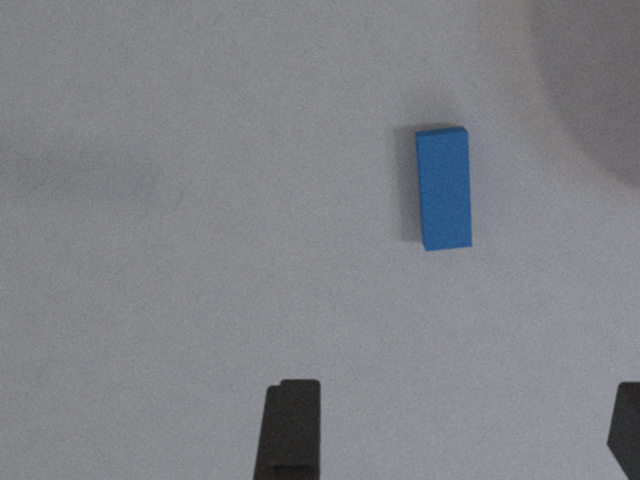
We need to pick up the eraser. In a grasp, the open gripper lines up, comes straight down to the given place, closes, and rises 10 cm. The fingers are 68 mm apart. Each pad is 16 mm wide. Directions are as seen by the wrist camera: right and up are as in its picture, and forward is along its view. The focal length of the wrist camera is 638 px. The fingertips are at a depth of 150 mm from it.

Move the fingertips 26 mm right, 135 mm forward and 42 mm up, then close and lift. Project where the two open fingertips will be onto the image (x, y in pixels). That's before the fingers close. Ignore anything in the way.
(379, 237) and (532, 238)

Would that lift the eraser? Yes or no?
Yes
